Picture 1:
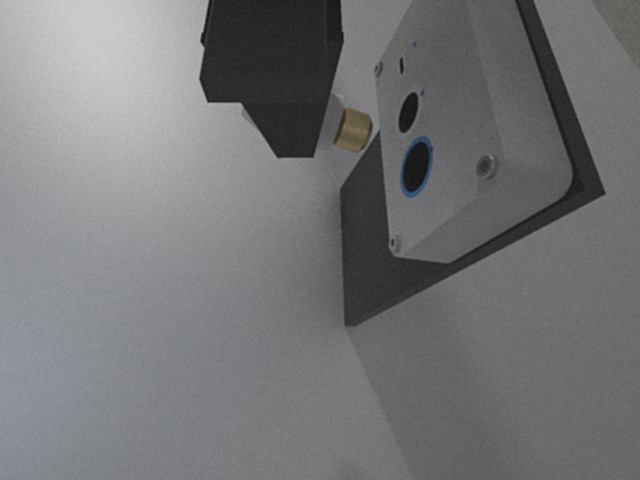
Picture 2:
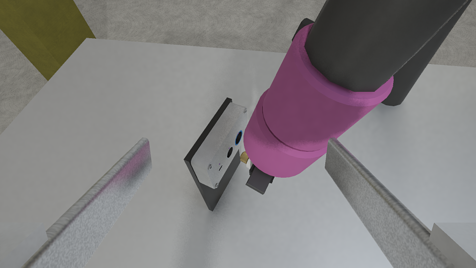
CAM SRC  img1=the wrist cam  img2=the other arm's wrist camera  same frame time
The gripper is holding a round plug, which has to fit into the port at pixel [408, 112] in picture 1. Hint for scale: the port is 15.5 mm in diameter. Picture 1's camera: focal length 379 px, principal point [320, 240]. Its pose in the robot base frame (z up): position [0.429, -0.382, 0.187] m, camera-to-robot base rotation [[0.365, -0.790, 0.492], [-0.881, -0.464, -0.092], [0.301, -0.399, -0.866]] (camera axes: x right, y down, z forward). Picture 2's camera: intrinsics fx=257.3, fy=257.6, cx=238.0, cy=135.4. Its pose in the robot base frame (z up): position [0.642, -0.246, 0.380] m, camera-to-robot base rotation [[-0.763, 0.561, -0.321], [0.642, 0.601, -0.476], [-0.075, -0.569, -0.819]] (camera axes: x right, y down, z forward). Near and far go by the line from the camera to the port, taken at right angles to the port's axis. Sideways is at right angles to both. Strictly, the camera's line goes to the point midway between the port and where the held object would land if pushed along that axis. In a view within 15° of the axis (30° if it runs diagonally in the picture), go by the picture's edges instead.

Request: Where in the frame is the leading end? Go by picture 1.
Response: [367, 135]
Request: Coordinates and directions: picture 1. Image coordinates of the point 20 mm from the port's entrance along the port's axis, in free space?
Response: [360, 101]
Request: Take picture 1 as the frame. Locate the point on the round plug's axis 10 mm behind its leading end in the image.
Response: [343, 127]
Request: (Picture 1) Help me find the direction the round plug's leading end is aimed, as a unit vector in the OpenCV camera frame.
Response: [0.95, 0.24, 0.22]
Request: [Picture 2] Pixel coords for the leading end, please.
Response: [242, 155]
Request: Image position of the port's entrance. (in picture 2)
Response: [229, 152]
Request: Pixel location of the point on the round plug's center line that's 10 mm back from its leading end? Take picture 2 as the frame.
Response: [248, 158]
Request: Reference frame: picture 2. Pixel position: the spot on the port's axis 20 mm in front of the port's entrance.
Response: [243, 157]
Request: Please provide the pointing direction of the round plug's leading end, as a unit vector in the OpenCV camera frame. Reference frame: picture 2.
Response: [-0.82, -0.43, 0.37]
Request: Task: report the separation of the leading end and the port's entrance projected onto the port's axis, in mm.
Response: 14 mm
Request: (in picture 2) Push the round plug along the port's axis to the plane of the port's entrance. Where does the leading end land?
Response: [233, 151]
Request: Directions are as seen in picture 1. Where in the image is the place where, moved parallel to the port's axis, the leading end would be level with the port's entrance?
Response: [398, 142]
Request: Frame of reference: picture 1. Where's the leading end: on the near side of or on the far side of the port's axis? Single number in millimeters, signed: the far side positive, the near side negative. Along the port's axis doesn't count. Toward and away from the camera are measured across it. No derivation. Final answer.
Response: +1
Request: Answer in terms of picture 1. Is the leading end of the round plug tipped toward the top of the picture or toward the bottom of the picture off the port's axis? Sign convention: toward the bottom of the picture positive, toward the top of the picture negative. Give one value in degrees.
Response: +5
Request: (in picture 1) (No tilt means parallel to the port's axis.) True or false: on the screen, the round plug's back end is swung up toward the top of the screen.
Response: True
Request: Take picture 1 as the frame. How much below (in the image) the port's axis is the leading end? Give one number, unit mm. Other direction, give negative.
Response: +11
